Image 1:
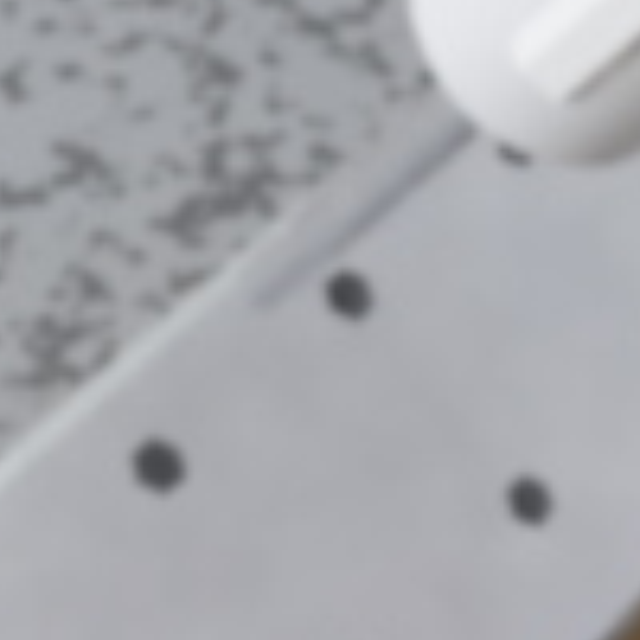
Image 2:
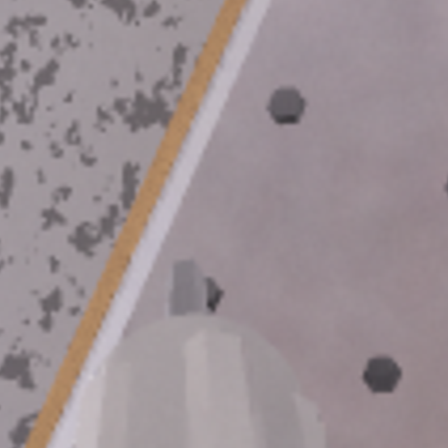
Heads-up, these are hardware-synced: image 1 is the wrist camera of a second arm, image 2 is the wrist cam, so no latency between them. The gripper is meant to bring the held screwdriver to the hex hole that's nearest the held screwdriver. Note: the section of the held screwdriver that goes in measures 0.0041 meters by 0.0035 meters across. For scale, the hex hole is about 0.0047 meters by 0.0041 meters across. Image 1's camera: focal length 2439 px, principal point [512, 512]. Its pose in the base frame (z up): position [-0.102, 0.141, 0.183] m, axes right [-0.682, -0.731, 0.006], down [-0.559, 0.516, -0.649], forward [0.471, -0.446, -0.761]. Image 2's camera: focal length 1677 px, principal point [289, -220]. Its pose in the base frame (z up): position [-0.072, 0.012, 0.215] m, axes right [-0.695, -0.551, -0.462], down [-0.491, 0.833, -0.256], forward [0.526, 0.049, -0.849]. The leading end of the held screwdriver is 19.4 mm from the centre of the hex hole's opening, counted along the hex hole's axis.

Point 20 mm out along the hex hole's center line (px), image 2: [206, 351]
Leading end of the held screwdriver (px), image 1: [260, 286]
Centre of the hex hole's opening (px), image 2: [202, 295]
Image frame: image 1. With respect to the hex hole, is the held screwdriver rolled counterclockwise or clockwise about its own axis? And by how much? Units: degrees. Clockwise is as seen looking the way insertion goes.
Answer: Unclear from this view: probably between 11° clockwise and 17° counterclockwise. A closer look or another angle would help.
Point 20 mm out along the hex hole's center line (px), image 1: [258, 384]
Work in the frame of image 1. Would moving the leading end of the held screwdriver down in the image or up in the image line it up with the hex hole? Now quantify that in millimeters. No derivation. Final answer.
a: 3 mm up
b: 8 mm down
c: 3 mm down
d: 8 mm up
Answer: b
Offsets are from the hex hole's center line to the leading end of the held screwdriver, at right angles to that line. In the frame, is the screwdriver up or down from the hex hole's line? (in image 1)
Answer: It's up from the line in the frame.
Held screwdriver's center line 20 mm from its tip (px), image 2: [188, 338]
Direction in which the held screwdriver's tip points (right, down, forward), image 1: [-0.47, 0.27, 0.84]
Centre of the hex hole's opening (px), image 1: [158, 466]
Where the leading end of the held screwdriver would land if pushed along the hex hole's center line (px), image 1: [164, 373]
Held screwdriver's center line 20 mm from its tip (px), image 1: [379, 178]
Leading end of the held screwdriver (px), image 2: [185, 277]
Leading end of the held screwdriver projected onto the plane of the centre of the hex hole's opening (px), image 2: [183, 230]
